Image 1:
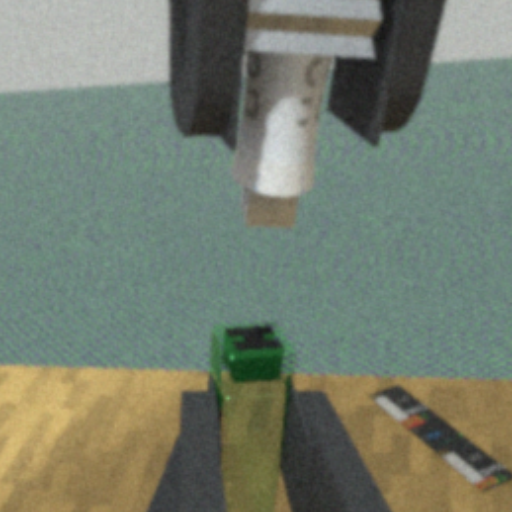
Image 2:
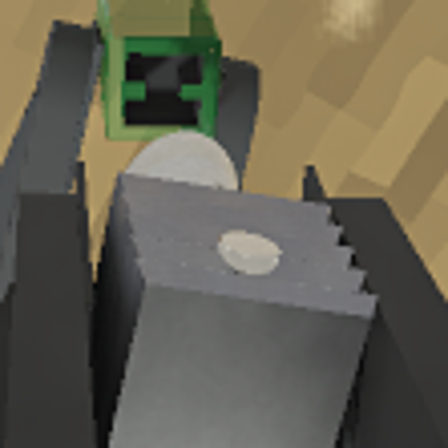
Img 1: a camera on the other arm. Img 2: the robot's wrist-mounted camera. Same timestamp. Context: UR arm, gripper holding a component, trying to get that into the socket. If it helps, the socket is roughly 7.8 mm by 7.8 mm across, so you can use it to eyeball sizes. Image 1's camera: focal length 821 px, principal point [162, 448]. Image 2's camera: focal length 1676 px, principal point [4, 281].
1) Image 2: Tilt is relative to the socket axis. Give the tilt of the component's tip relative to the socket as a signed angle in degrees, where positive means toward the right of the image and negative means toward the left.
-2°
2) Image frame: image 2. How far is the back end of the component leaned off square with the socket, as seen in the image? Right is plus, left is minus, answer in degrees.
2°
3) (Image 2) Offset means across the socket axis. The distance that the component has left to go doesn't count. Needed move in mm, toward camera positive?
3 mm
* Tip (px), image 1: [266, 218]
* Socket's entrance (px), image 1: [253, 337]
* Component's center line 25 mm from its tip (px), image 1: [292, 22]
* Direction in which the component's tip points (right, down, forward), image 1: [-0.06, 0.82, 0.57]
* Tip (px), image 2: [166, 193]
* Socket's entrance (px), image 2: [163, 91]
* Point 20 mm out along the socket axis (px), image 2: [179, 161]
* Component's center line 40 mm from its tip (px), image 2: [226, 411]
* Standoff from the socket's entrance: 20 mm
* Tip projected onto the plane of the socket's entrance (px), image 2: [151, 118]
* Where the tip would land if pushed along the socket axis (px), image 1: [252, 346]
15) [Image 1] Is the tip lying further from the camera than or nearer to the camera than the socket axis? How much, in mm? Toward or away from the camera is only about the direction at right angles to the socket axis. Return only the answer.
Nearer, 3 mm
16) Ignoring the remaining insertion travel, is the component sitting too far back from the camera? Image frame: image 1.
No.
